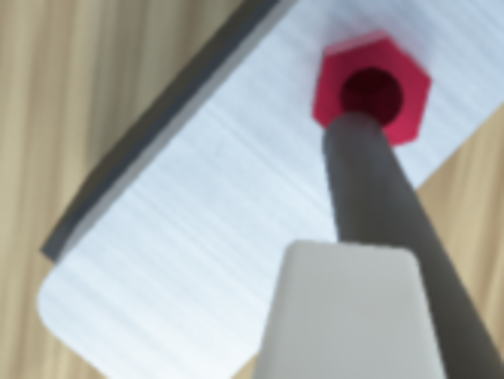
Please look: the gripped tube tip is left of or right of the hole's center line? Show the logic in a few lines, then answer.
Tip at (353, 144), hole at (371, 98)
Gap along the axis ≈ 7.1 mm
Pushed straight in, it lands at (351, 130)
Its miss has a component of 19.1 px left
Scale that way ≈ 7.46 px/mm
Offset = 19.1 / 7.46 = 2.6 mm
=> Left
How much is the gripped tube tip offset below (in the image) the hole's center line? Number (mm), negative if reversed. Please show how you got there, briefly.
Tip at (353, 144), hole at (371, 98)
Gap along the axis ≈ 7.1 mm
Pushed straight in, it lands at (351, 130)
Its miss has a component of 31.4 px down in the image
Scale that way ≈ 7.26 px/mm
Offset = 31.4 / 7.26 = 4.3 mm
=> 4.3
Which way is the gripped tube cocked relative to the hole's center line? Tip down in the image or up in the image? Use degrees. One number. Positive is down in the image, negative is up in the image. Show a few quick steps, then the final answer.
Tip at (353, 144)
30 mm back along its center line: (370, 193)
If it were straight, that would be at (364, 220)
The difference has a component of 25.8 px up in the image
At about 9.17 px/mm, that's 25.8 / 9.17 = 2.8 mm
Its tail end leans asin(2.8 / 30) = 5° that way, so its tip points down in the image
=> 5
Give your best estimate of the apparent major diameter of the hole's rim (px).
65 px
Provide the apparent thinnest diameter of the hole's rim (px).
63 px
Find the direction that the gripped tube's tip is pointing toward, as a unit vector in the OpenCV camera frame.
[-0.02, -0.21, 0.98]
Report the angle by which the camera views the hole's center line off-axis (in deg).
13°
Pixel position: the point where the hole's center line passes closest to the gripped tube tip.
(374, 111)
